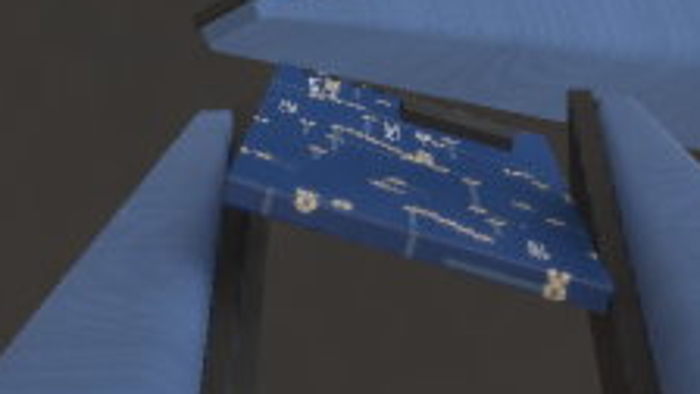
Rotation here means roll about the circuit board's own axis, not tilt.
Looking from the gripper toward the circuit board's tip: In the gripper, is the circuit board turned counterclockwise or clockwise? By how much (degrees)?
clockwise, 18°
